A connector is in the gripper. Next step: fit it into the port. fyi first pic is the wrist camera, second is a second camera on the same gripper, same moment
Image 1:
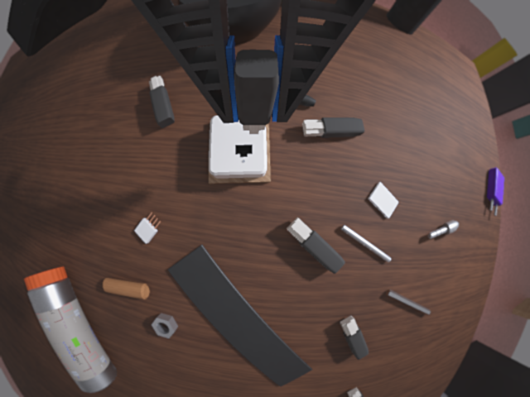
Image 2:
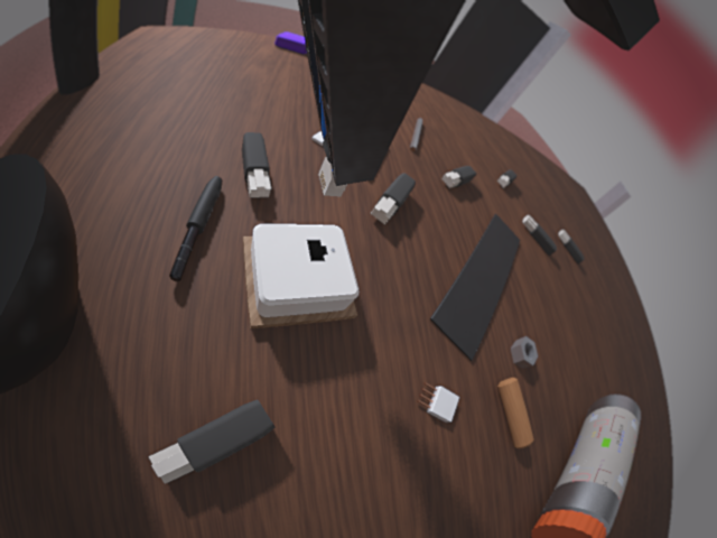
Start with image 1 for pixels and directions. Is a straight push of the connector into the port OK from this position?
Not yet. Move the connector 8 mm left and 3 mm toward the camera. Then push it straight in.
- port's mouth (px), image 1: [243, 149]
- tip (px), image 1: [253, 125]
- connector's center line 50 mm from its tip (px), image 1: [256, 66]
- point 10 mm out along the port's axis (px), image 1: [242, 144]
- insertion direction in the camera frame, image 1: [-0.05, 0.06, 1.00]
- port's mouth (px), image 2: [315, 250]
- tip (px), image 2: [329, 185]
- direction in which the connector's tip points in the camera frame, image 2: [-0.38, 0.50, 0.78]
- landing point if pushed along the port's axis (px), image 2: [306, 237]
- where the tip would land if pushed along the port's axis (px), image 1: [254, 144]
